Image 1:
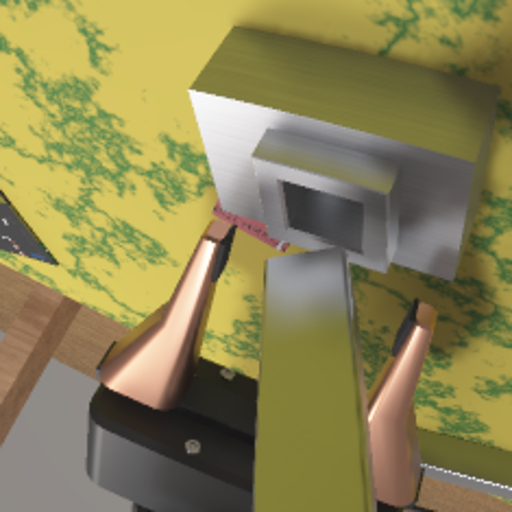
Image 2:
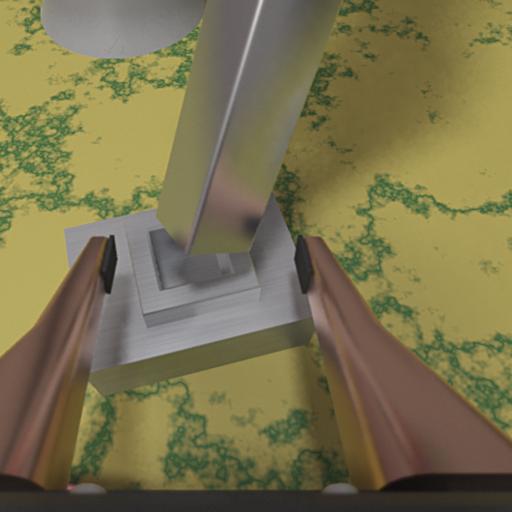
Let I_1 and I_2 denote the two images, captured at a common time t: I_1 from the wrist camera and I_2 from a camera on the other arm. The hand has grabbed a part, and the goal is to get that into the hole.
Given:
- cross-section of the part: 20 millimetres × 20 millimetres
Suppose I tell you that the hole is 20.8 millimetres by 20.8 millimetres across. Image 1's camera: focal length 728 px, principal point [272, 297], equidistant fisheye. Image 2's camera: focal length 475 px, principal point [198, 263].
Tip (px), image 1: [311, 285]
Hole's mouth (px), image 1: [321, 218]
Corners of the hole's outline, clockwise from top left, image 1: [280, 181], [360, 204], [361, 252], [288, 230]
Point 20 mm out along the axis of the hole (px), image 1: [290, 282]
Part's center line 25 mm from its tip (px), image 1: [314, 354]
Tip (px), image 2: [202, 232]
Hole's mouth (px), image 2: [188, 250]
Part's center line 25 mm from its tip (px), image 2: [229, 143]
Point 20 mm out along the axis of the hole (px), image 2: [183, 211]
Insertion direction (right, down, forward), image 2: [0.04, 0.49, 0.87]
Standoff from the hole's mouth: 16.2 mm
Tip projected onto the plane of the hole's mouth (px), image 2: [204, 262]
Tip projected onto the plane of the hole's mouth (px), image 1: [335, 234]
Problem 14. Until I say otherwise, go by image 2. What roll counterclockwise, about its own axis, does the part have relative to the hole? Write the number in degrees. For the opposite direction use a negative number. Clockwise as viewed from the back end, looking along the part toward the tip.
11
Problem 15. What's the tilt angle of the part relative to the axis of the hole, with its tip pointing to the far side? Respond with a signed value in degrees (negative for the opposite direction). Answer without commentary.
-28
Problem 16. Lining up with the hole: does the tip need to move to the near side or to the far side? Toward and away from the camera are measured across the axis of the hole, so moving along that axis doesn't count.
Far side
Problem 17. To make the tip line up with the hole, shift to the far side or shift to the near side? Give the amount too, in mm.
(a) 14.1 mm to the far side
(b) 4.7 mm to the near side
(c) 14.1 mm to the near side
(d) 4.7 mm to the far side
d
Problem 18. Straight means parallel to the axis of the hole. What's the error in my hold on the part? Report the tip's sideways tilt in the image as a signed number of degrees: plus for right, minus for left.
-19°
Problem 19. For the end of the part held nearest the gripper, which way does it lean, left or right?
right
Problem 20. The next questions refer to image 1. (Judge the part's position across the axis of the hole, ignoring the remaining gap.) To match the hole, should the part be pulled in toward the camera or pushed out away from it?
Pulled in
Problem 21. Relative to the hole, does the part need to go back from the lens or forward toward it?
Forward toward the lens, 4.1 mm.
